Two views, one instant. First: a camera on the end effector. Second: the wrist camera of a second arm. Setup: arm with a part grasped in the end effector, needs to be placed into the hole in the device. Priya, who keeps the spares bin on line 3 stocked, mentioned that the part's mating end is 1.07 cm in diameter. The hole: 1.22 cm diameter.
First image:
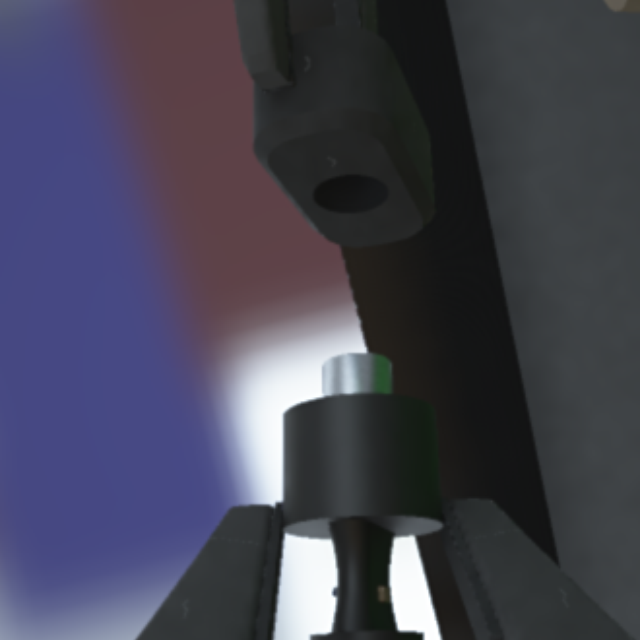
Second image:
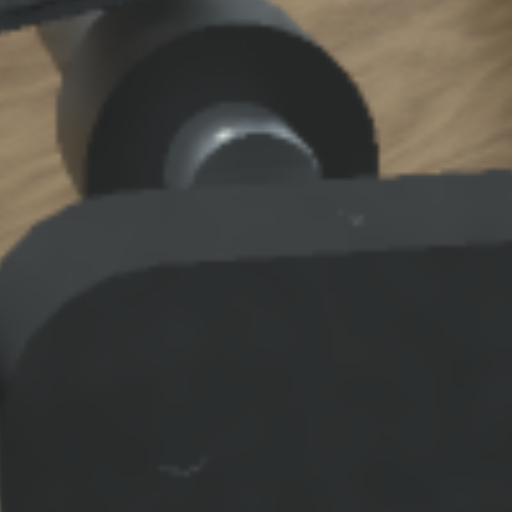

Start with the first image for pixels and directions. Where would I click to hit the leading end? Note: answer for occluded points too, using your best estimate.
[356, 363]
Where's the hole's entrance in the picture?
[350, 194]
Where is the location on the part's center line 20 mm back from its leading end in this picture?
[361, 494]
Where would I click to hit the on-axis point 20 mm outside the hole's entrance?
[355, 311]
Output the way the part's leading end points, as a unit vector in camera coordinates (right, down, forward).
[-0.02, -0.95, 0.32]
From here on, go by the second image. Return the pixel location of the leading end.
[256, 200]
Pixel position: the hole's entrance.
[302, 344]
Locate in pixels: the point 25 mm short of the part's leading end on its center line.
[192, 114]
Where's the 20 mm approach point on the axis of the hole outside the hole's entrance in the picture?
[236, 246]
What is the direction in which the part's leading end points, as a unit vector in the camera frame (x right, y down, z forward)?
[0.21, 0.20, -0.96]
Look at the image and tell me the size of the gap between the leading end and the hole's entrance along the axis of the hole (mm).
27.4
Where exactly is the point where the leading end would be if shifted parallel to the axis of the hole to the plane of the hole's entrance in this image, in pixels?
[349, 325]
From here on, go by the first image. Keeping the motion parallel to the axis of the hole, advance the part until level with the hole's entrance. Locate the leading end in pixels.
[350, 204]
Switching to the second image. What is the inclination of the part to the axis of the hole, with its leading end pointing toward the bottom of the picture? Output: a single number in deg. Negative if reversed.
0.0
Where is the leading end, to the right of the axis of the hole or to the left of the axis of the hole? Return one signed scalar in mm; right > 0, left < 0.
3.0
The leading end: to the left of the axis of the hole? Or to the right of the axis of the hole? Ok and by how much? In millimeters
3.0 mm right
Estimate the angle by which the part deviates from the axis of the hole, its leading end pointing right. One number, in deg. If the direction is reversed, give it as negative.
0.0
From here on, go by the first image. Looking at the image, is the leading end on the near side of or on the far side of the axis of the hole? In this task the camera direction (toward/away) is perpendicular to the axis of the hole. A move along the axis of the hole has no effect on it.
far side
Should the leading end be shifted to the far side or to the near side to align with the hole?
near side
